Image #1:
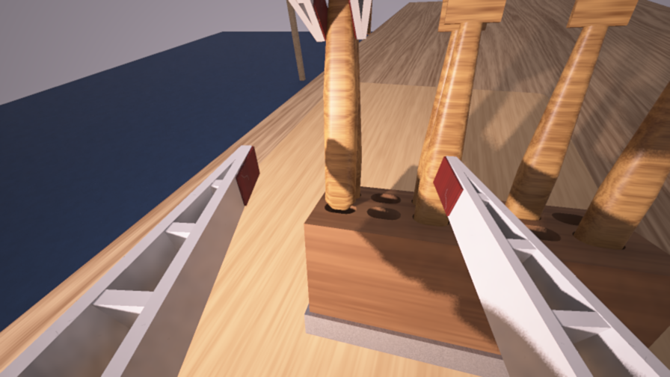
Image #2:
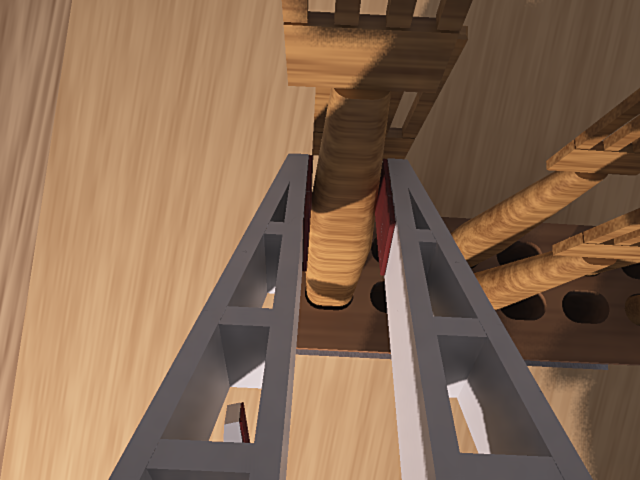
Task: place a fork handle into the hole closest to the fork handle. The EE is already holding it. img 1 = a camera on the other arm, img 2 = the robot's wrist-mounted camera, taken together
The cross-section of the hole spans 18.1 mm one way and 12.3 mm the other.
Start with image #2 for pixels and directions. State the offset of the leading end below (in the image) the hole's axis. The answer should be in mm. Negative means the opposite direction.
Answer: 0

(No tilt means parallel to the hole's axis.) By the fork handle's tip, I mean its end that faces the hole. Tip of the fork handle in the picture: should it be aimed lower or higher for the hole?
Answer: higher

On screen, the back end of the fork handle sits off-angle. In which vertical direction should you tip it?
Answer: Down
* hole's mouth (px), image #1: (340, 207)
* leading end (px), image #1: (340, 207)
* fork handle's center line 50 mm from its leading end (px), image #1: (340, 112)
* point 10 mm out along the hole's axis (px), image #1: (340, 191)
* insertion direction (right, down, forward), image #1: [0.00, 0.90, 0.44]
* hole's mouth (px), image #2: (329, 293)
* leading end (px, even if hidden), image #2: (329, 292)
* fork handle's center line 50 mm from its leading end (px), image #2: (336, 250)
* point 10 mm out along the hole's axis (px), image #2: (331, 289)
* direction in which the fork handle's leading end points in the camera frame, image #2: [-0.02, 0.33, 0.94]
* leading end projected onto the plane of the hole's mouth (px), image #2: (329, 293)
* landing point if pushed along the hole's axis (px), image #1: (340, 207)

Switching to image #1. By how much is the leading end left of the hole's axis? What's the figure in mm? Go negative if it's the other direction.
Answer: 0

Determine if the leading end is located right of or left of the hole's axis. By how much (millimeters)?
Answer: 0 mm
